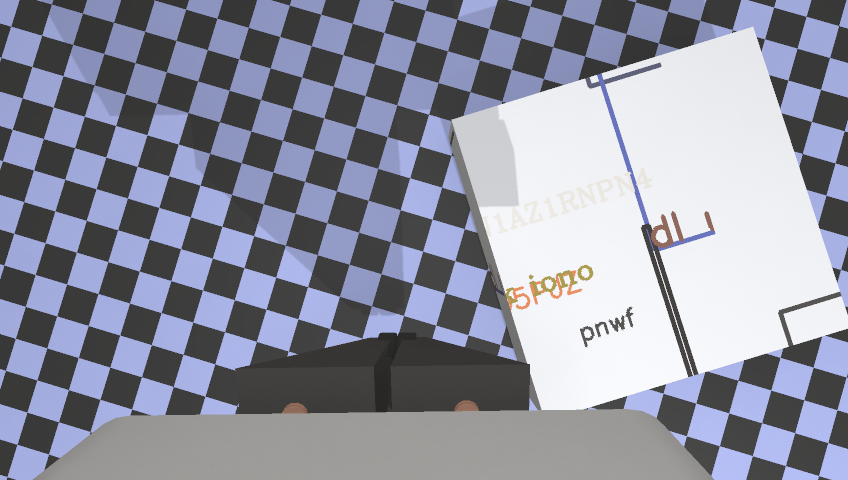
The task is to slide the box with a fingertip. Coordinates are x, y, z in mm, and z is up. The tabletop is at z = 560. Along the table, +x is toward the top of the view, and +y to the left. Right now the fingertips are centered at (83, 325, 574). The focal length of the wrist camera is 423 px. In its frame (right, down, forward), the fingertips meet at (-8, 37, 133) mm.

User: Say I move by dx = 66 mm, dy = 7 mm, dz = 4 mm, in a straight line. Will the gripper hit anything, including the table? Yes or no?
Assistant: No
